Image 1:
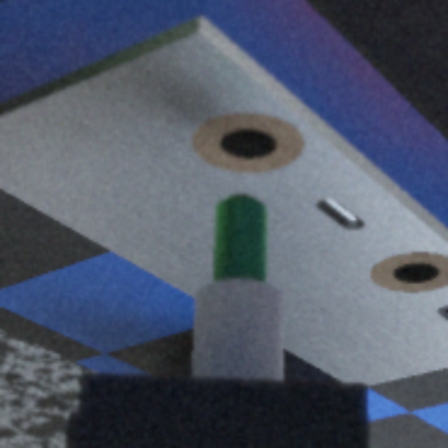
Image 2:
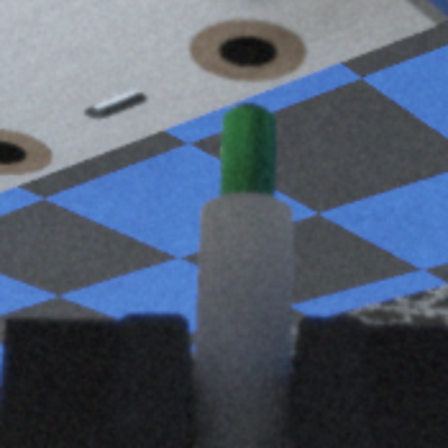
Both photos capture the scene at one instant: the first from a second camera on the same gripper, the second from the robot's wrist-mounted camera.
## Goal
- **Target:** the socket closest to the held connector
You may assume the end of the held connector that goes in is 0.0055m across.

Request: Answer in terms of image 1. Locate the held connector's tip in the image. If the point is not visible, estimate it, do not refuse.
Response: (241, 202)

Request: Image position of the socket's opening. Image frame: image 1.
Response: (248, 143)

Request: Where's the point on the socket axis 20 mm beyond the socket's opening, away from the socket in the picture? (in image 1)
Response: (245, 313)

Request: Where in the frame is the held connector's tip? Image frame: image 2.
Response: (249, 112)

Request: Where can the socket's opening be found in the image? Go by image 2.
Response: (248, 51)

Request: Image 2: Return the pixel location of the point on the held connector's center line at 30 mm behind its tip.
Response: (241, 404)

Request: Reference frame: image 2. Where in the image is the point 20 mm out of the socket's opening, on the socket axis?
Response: (243, 229)

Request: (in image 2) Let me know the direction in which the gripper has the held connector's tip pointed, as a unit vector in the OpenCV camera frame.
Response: [-0.01, -0.90, 0.43]

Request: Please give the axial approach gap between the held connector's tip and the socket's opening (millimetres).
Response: 7 mm

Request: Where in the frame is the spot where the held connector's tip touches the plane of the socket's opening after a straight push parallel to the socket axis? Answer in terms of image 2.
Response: (251, 48)

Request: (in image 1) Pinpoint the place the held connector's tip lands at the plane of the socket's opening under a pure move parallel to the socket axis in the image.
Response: (242, 142)

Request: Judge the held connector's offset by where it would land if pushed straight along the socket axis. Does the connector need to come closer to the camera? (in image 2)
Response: No.

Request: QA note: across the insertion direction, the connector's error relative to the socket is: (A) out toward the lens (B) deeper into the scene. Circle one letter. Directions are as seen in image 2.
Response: A
